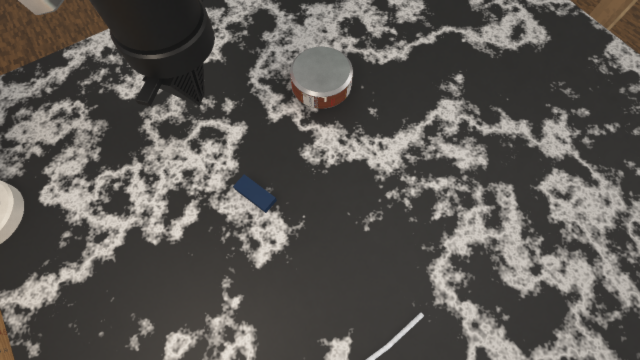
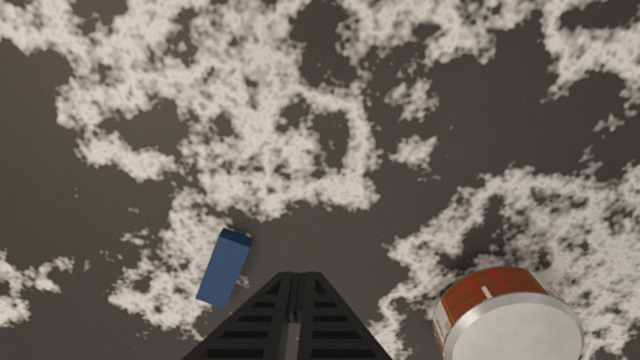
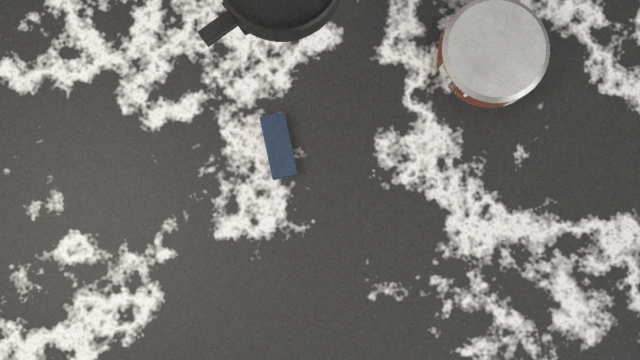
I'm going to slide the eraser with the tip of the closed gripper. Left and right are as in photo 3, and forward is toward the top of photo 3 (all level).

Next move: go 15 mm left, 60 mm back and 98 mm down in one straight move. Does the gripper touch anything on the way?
Yes.
